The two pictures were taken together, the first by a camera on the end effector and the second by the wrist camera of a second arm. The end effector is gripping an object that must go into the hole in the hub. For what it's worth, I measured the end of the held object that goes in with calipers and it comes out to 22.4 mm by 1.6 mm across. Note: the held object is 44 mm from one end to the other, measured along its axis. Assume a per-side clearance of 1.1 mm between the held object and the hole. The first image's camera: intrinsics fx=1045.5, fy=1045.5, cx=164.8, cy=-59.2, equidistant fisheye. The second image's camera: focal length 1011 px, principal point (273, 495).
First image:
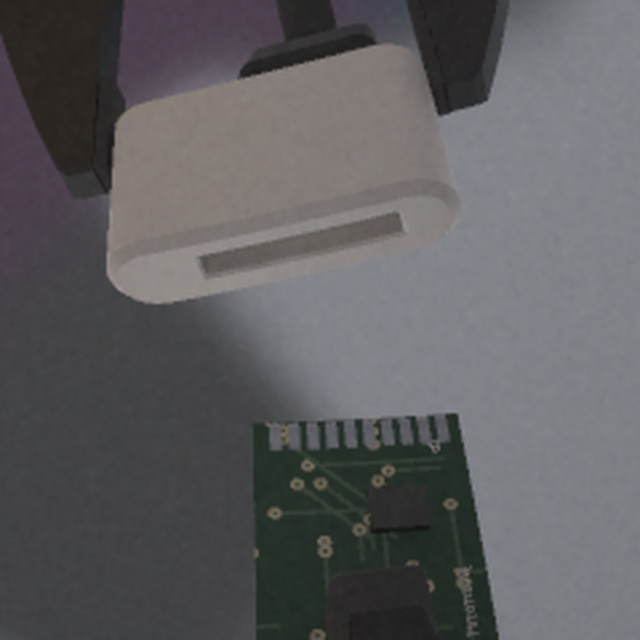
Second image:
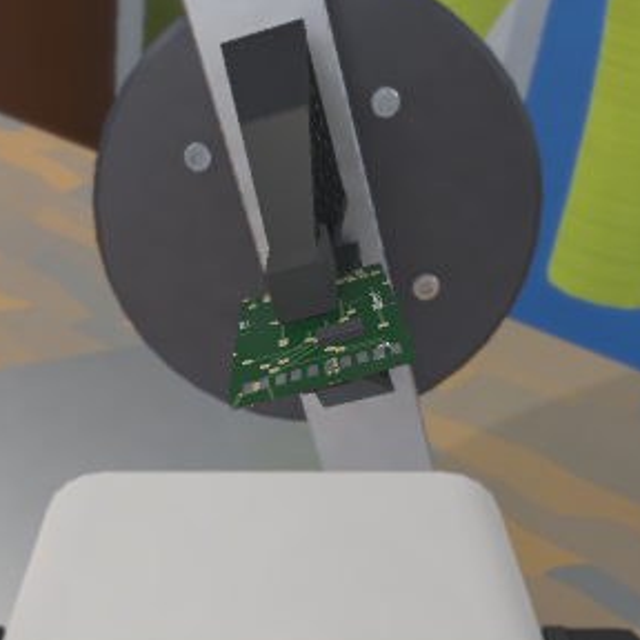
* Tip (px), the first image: (355, 422)
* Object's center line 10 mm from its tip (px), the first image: (363, 497)

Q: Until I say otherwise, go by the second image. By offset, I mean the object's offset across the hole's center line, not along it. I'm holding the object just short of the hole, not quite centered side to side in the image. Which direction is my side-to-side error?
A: Rightward.

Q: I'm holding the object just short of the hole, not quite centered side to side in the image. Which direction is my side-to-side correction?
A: Leftward.

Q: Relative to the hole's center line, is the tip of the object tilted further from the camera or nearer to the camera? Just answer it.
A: Nearer
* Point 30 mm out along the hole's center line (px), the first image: (323, 467)
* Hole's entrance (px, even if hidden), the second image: (297, 524)
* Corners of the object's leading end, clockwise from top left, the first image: (252, 421), (457, 412), (455, 420), (252, 429)
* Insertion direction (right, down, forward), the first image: [0.01, -0.55, 0.83]
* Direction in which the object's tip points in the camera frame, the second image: [-0.01, 0.44, -0.90]
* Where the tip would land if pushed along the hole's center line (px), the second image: (331, 485)
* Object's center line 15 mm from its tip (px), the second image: (317, 342)
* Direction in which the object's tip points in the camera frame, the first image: [0.04, -0.45, 0.89]

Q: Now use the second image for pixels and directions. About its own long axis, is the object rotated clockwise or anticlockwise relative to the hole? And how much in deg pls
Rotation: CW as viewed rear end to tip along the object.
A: 16° clockwise
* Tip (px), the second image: (321, 381)
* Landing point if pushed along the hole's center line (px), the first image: (335, 263)
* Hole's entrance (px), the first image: (301, 247)
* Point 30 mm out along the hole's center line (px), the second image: (292, 388)

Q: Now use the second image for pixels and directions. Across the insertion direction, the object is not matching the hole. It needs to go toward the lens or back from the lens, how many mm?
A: Back from the lens, 4.4 mm.
